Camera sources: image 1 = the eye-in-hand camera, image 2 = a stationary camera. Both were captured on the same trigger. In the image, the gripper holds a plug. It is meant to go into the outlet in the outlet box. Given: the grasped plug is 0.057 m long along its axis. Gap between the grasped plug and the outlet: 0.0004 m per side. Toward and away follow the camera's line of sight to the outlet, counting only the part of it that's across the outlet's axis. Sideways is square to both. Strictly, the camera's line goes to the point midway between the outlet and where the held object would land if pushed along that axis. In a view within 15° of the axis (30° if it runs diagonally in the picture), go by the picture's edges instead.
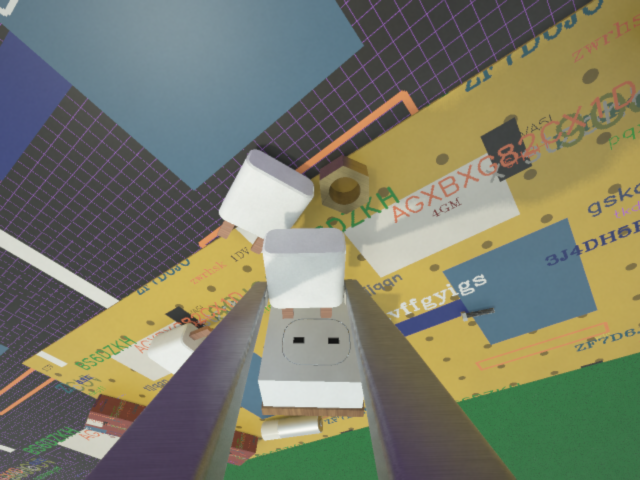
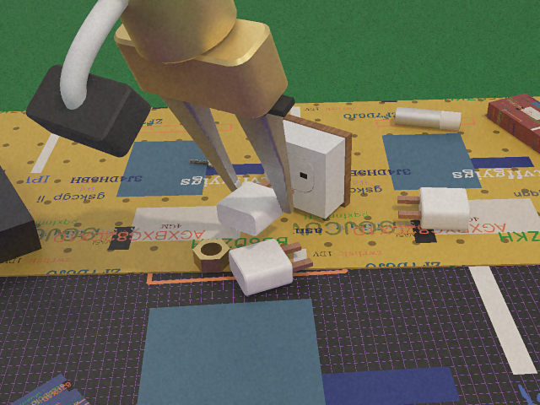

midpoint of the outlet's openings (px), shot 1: (316, 340)
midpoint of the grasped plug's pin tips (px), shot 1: (307, 316)
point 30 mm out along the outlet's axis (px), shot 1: (315, 309)
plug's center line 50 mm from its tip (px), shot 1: (304, 251)
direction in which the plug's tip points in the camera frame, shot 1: [0.01, 0.78, 0.62]
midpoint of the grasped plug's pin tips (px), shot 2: (279, 186)
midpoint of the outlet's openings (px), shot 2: (292, 171)
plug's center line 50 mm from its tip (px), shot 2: (241, 215)
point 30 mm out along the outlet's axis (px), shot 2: (271, 188)
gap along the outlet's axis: 26 mm
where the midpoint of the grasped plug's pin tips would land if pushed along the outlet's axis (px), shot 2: (297, 172)
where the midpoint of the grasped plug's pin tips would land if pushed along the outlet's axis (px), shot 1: (308, 342)
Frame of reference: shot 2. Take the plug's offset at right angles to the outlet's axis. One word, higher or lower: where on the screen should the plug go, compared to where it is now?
higher
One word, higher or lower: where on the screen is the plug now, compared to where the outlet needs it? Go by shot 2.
lower
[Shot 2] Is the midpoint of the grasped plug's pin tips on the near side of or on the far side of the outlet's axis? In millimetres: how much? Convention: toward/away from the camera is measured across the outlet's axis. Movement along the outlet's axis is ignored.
near side, 4 mm
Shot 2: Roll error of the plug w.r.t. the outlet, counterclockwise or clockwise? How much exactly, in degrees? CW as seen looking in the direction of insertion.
counterclockwise, 3 degrees
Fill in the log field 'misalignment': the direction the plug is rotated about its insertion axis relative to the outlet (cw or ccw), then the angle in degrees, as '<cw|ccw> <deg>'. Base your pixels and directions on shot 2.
ccw 3
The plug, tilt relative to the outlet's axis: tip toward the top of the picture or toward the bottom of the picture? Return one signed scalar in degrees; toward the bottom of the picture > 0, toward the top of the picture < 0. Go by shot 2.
1
